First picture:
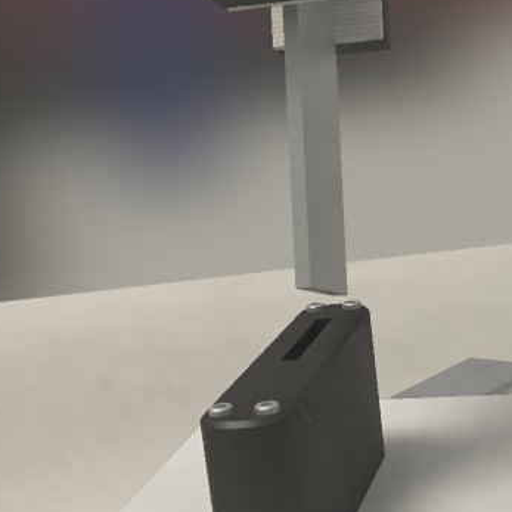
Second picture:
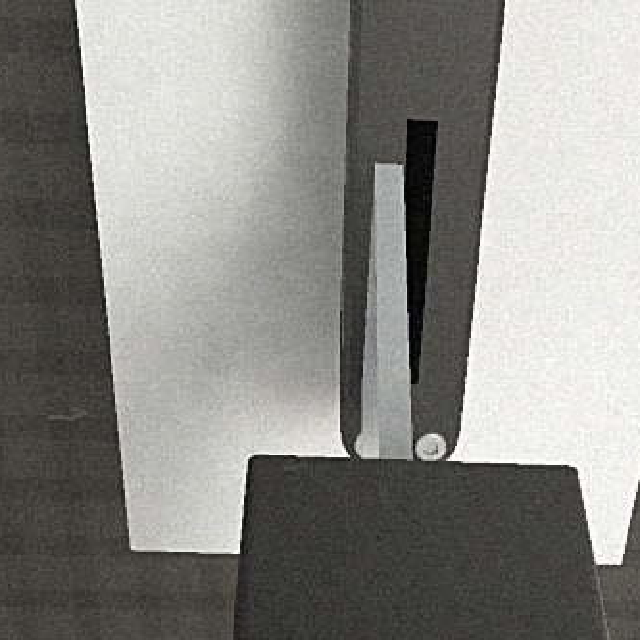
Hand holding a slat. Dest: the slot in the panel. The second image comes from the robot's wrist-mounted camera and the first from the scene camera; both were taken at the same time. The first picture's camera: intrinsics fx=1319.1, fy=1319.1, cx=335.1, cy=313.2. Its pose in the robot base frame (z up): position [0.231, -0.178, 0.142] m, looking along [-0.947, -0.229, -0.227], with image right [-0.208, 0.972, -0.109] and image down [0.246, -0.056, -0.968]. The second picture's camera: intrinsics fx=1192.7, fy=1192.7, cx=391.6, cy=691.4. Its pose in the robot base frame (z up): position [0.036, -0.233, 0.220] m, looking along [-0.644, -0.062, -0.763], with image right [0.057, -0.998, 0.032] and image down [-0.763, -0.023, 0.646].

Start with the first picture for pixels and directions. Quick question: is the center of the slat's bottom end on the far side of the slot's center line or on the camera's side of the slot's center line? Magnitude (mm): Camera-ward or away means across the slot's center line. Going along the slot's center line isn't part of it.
camera's side, 1 mm
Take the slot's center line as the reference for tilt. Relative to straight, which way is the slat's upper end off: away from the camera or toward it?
Its upper end is off away from the camera.
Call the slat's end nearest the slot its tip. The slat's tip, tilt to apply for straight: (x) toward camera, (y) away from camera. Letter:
y
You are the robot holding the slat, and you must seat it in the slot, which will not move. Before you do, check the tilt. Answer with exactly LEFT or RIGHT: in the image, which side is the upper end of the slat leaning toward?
RIGHT
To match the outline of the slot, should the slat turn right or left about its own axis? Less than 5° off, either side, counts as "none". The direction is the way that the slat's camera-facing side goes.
none
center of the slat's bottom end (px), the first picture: (323, 292)
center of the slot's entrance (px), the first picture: (307, 338)
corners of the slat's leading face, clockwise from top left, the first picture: (295, 289), (310, 288), (347, 295), (334, 296)
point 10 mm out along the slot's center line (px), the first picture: (302, 289)
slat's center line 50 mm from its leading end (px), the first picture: (311, 42)
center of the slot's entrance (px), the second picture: (413, 261)
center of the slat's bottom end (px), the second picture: (380, 289)
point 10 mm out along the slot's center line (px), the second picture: (417, 294)
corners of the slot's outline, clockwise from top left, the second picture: (407, 119), (438, 120), (418, 384), (391, 383)
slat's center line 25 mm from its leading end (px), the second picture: (382, 446)
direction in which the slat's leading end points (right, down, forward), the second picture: [-0.02, -0.83, 0.56]
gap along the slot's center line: 9 mm
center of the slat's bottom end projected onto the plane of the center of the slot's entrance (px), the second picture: (378, 259)
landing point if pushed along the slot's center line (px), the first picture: (328, 337)
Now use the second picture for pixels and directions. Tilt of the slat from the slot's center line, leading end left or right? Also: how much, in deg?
right, 2°
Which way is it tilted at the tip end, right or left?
right
